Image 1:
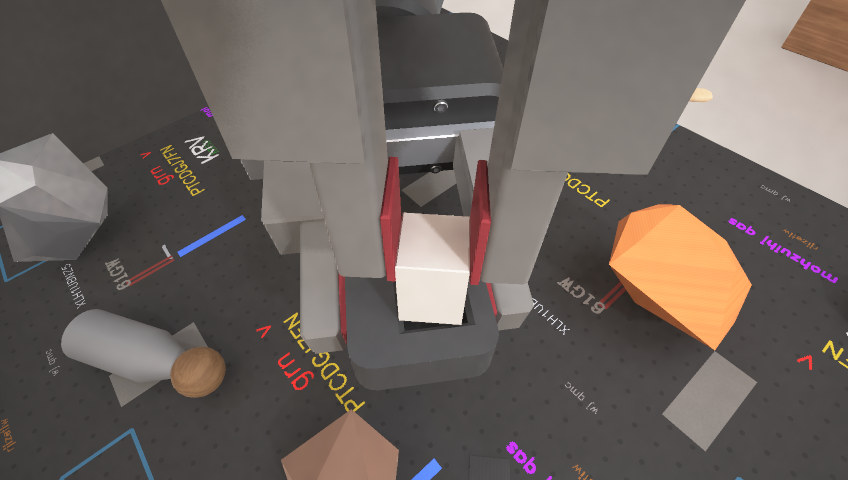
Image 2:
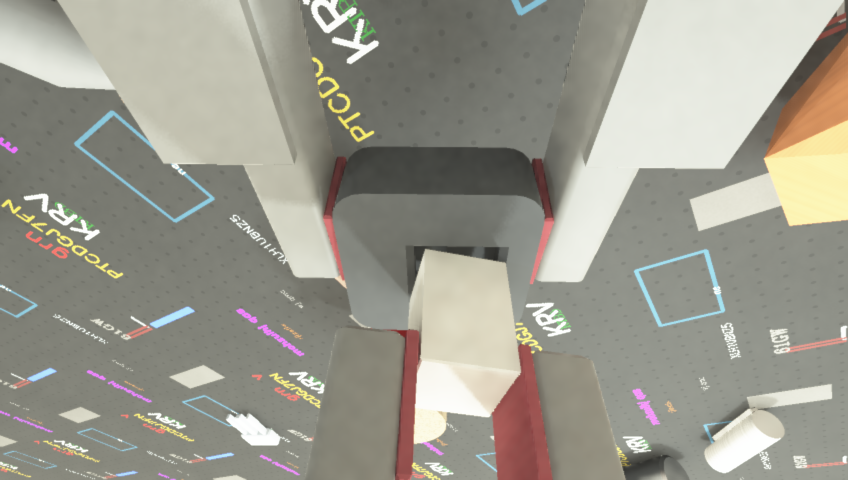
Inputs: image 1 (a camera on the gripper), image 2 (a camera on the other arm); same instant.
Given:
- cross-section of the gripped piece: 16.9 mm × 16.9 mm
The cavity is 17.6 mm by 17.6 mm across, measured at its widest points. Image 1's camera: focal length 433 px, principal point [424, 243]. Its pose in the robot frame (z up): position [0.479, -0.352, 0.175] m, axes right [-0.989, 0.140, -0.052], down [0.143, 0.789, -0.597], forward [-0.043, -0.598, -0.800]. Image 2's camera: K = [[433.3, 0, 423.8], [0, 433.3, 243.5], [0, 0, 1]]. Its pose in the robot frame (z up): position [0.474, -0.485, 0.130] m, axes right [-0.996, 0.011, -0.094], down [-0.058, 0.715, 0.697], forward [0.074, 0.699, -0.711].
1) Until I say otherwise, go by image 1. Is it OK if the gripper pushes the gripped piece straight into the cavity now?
No. Turn the gripped piece 12° counterclockwise, as seen from its tail end. Then slide it straight in.
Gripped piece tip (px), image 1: [432, 296]
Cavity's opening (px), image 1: [431, 296]
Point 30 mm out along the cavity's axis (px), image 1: [434, 228]
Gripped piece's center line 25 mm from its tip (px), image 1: [434, 241]
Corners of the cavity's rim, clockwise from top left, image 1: [397, 274], [456, 267], [468, 320], [404, 328]
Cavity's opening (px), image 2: [455, 280]
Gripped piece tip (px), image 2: [455, 281]
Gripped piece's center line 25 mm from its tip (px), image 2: [458, 389]
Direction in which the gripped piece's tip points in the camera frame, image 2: [0.03, -0.69, 0.72]
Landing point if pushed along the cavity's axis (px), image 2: [455, 280]
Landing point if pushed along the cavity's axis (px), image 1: [432, 296]
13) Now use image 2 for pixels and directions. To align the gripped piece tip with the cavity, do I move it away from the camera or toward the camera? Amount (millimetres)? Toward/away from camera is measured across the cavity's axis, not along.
0 mm
